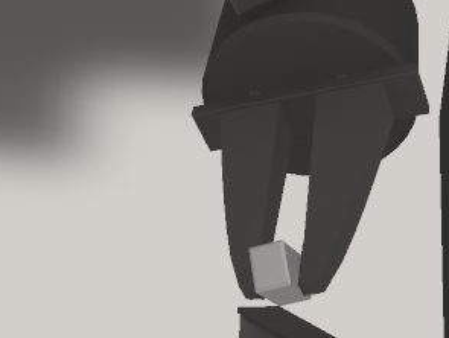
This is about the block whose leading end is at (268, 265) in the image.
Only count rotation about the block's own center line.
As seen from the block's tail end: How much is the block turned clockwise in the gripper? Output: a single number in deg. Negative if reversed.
8
